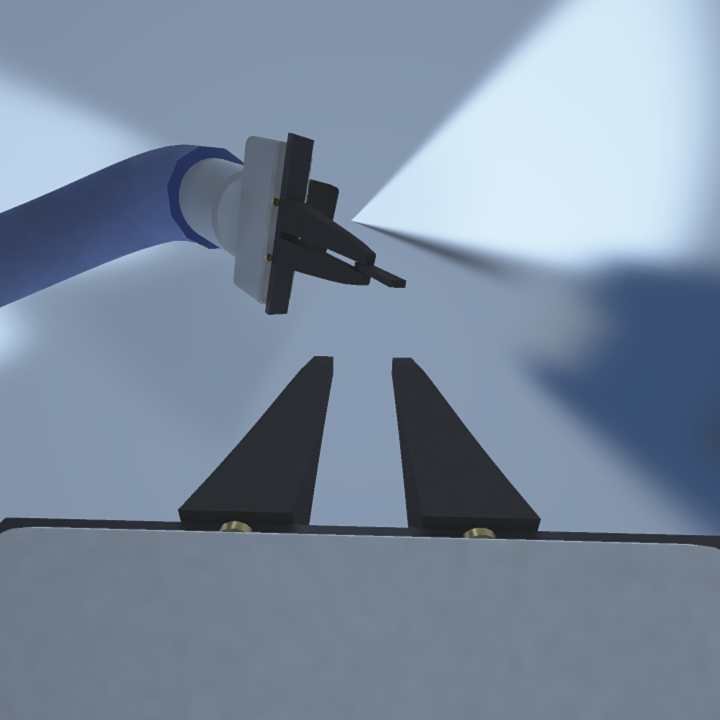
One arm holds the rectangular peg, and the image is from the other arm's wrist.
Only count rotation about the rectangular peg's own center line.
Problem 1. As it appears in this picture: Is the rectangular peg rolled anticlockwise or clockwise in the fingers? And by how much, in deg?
Anticlockwise, 7.0°
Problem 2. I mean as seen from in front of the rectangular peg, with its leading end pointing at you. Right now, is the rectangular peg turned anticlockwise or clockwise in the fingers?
Anticlockwise
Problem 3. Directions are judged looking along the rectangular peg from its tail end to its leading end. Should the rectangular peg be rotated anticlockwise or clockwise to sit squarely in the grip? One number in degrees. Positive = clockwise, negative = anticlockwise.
-7.0
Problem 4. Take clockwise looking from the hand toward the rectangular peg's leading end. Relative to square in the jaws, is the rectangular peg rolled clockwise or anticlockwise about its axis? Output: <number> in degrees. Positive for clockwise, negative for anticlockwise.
7.0
